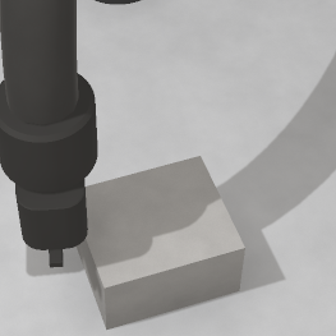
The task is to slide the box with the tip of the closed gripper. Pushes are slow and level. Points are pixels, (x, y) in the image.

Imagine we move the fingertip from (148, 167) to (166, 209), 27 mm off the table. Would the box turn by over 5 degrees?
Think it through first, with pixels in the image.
In the image, it goes mostly down.
The center of mass is at (154, 241).
The push's line passes right of the center of mass.
Pushing down, right of the center of mass, turns it clockwise.
Answer: Yes.
